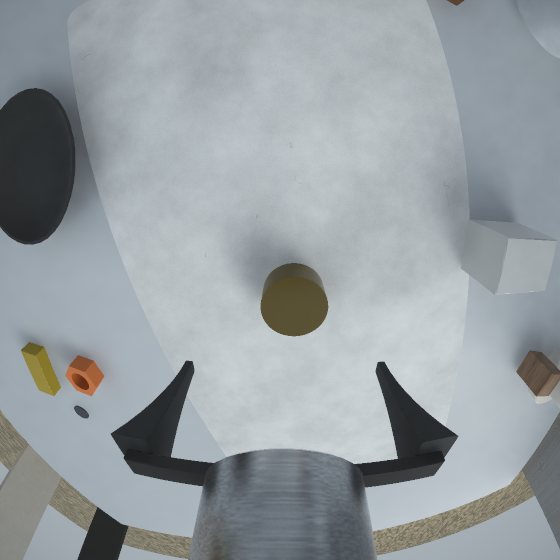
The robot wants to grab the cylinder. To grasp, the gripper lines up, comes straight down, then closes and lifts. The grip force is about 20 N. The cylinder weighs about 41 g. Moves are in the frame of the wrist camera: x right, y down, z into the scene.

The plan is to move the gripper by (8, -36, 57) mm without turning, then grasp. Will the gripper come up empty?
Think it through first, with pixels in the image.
Open fingertips: (222, 299) and (363, 299)
Their height above the table: 7 mm
Way in: clear.
The fingers overlap it by 19 mm from their tips.
Width at the pads: 46 mm
Once gripped, the pads press on it head-on.
Weight: about 41 g
Center of mass: (294, 299), 3 mm horizontally from the middle of where it's gripped
The pads can hold that.
Answer: No.

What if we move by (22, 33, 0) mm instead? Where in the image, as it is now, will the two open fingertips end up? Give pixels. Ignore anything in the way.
(231, 417) and (403, 412)

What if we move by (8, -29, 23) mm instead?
(213, 313) and (378, 313)
